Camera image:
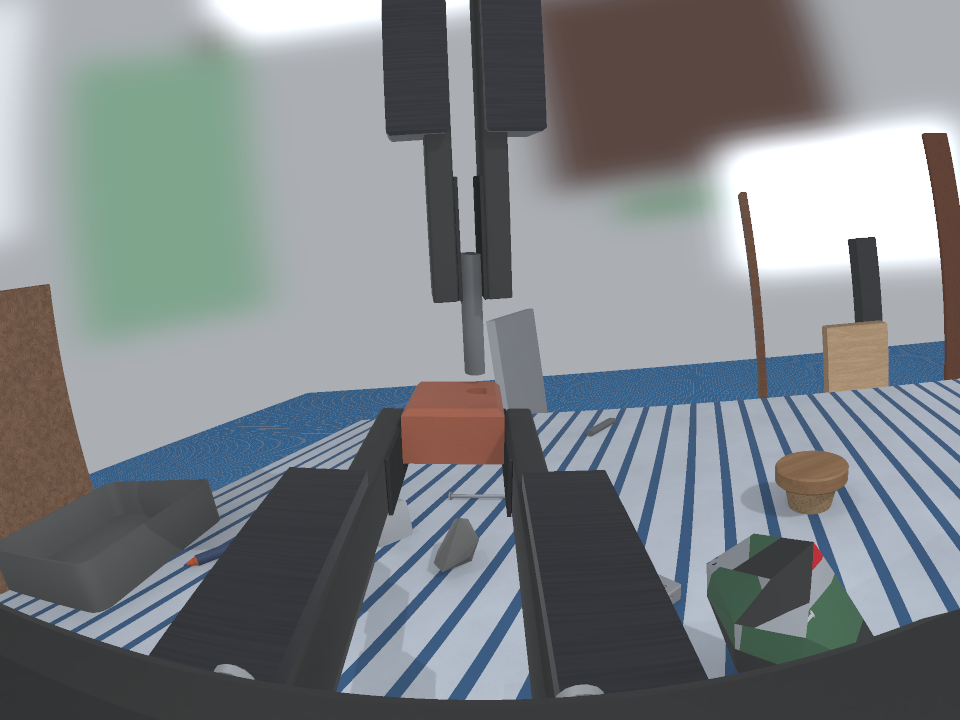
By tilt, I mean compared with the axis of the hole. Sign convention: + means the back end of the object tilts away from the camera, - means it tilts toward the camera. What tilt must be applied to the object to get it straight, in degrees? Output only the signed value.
+9

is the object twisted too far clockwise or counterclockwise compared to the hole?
counterclockwise

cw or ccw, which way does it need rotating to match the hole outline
cw

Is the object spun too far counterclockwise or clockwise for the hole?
Counterclockwise

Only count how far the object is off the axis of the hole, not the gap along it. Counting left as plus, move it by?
-1 mm

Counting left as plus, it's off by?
1 mm

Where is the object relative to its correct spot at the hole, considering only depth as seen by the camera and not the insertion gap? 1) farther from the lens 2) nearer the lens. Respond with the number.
1

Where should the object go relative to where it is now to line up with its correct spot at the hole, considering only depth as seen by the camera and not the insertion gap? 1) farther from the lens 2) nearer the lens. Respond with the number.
2

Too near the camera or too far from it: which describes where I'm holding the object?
Too far from it.

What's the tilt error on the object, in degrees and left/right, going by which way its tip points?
2° right
